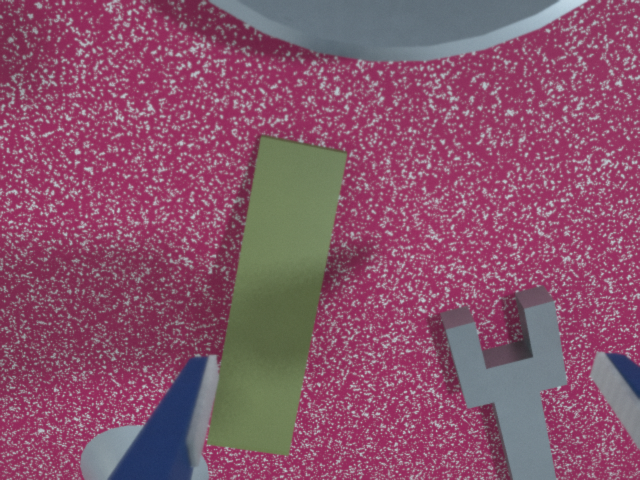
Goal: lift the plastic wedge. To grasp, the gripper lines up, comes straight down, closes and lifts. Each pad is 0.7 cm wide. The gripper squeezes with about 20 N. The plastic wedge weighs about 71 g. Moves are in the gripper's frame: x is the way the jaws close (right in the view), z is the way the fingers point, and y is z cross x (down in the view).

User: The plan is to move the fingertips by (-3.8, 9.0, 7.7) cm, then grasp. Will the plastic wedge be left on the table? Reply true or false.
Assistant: true

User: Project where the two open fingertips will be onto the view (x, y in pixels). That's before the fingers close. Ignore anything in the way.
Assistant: (177, 408) and (378, 406)

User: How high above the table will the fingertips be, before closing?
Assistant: 1.2 cm
